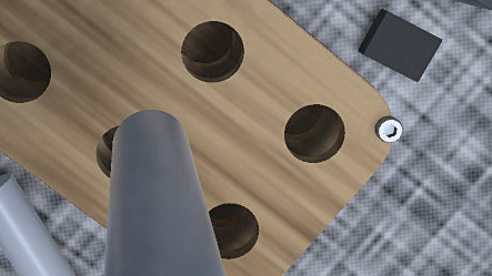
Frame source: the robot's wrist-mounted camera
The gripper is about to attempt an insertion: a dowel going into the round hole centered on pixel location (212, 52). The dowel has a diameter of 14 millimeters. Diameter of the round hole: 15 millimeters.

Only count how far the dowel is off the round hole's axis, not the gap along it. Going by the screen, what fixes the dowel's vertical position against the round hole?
Bring it higher

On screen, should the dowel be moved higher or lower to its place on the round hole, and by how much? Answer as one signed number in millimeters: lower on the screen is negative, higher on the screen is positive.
+10.3 mm

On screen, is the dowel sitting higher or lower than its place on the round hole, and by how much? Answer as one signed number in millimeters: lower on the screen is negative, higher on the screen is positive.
-10.3 mm

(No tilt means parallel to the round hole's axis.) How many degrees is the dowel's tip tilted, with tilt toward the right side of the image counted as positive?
-2.1°

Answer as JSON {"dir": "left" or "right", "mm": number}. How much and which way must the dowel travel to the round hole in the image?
{"dir": "right", "mm": 14.7}
